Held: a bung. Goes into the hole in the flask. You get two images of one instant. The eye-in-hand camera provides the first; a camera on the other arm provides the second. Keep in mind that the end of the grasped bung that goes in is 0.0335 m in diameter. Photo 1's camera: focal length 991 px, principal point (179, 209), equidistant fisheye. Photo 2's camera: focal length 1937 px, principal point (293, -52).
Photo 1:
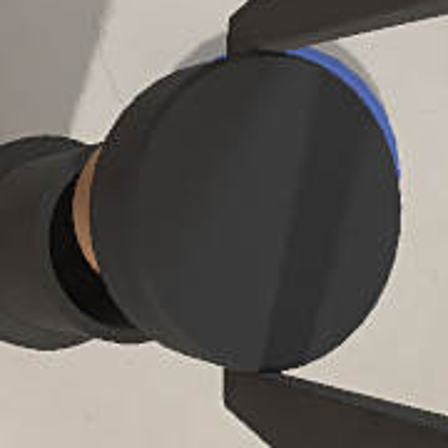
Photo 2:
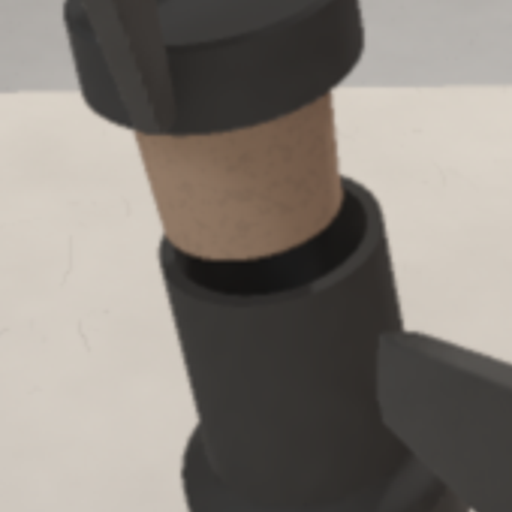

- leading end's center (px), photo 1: (152, 210)
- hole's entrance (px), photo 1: (133, 240)
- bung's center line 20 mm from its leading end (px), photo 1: (203, 211)
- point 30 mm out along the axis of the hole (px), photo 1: (206, 239)
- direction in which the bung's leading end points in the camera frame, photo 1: [-0.44, 0.00, 0.90]
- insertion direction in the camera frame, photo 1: [-0.44, 0.04, 0.90]
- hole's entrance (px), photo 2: (270, 233)
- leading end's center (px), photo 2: (251, 206)
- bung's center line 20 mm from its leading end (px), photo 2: (231, 104)
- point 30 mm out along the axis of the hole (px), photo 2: (238, 87)
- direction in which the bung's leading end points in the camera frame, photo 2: [0.16, 0.90, 0.41]
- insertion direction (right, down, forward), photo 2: [0.17, 0.88, 0.45]
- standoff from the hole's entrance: 10 mm
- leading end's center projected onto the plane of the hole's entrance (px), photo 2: (261, 253)
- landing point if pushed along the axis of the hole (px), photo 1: (131, 212)
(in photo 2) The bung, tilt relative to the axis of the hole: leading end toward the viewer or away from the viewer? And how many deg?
toward, 2.2 deg
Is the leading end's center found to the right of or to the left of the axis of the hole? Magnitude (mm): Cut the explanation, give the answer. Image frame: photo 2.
left, 2 mm
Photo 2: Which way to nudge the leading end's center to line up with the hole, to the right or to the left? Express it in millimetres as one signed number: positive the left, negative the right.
-2
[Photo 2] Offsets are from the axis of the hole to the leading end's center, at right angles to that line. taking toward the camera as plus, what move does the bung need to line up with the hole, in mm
-5 mm
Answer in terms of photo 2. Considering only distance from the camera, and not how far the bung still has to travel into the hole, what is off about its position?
It is too close to the camera
